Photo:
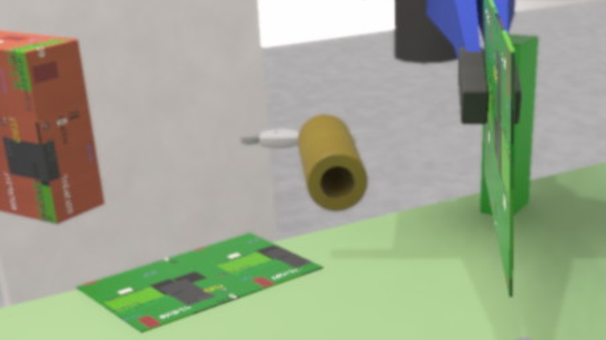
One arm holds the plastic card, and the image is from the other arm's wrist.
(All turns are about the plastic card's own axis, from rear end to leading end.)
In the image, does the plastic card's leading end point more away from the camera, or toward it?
toward
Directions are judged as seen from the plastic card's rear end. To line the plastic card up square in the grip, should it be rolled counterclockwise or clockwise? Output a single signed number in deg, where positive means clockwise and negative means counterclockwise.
-3.1
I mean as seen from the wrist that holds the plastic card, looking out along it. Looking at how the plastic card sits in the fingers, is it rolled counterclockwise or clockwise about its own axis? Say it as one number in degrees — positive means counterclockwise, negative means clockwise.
-3.1
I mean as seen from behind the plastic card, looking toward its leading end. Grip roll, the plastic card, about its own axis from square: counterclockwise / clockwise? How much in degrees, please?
clockwise, 3.1°
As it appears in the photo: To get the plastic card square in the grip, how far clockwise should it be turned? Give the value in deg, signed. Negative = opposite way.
3.1
